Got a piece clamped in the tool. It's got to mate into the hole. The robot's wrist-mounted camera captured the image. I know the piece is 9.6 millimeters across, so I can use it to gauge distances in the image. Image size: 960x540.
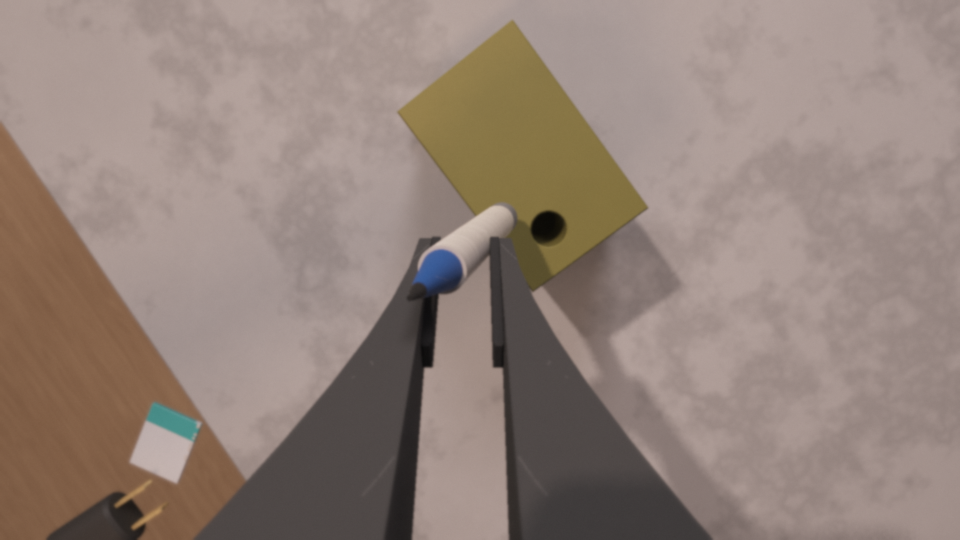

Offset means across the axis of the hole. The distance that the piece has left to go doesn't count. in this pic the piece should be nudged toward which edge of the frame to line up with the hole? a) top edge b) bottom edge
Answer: b
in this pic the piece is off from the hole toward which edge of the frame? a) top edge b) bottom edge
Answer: a
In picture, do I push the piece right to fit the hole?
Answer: Yes
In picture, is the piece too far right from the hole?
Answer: No
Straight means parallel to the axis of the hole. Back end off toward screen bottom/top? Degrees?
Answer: Toward screen bottom, 5°
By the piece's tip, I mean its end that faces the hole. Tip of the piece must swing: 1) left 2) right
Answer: 1
